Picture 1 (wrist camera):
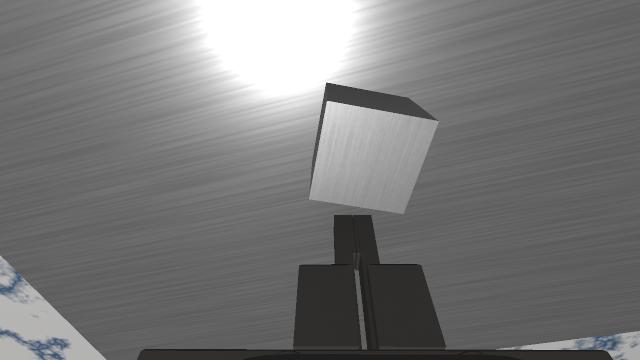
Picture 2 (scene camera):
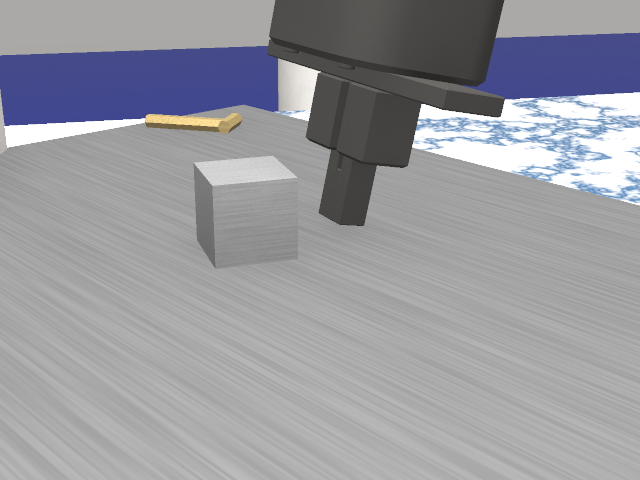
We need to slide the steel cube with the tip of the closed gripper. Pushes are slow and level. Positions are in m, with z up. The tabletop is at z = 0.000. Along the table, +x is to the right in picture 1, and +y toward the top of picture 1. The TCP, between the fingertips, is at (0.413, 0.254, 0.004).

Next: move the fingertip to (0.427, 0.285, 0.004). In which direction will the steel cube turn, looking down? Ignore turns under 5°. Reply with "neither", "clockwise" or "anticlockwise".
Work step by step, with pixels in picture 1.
The push goes from (351, 223) to (399, 145).
In picture 1, it goes mostly up.
The center of mass is at (362, 144). Projected to the push's height, it's at (359, 134).
The push's line passes right of the center of mass.
Pushing up, right of the center of mass, turns it counterclockwise.
Answer: anticlockwise

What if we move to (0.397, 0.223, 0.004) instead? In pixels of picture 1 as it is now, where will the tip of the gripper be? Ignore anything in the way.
(308, 282)

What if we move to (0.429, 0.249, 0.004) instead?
(390, 234)
